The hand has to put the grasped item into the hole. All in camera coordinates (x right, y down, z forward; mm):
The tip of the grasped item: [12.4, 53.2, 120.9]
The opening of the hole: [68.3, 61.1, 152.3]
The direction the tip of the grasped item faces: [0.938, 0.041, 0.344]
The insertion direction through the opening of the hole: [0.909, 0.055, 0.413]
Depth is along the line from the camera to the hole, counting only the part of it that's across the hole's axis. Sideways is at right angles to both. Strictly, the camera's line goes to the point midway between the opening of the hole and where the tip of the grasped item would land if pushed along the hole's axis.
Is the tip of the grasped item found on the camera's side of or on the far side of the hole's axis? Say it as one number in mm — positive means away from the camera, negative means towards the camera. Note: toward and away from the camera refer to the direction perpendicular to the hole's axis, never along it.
-7
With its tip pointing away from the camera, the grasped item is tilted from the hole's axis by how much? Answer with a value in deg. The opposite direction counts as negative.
-4
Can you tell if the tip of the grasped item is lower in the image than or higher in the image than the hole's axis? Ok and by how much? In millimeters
higher, 2 mm
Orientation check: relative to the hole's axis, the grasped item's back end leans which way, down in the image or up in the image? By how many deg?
up, 1°
